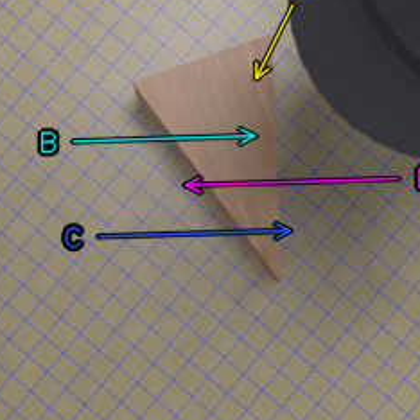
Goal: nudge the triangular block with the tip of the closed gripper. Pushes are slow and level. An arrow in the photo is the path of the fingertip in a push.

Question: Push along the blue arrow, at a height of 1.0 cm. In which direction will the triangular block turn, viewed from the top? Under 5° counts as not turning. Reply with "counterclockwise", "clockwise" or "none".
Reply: counterclockwise

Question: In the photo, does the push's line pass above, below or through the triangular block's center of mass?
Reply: Below it

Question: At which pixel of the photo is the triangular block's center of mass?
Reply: (226, 136)

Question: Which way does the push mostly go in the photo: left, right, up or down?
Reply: right
